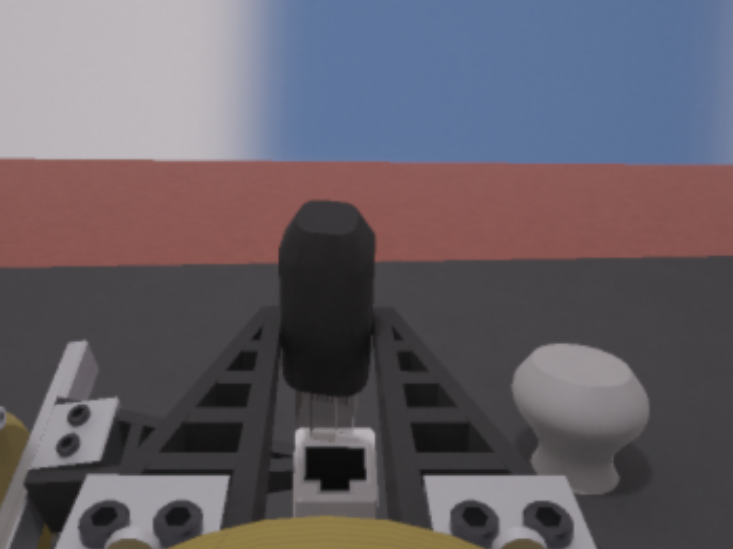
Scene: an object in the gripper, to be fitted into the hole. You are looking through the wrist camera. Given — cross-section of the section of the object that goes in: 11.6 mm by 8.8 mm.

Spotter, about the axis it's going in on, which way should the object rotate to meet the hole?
Counterclockwise
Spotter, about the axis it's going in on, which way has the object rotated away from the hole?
Clockwise
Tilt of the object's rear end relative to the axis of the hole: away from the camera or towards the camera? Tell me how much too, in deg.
0.2 deg towards
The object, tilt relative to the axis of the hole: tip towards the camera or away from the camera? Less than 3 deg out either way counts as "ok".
ok
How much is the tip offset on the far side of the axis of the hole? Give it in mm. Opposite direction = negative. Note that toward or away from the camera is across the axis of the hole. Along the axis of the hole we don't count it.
5
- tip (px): (326, 417)
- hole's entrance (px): (335, 463)
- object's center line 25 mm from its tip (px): (327, 328)
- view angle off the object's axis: 38.0 deg
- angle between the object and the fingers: 74.9 deg
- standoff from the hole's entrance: 7 mm
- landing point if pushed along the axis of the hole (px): (326, 439)
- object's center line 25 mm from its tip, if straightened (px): (327, 327)
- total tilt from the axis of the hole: 0.2 deg
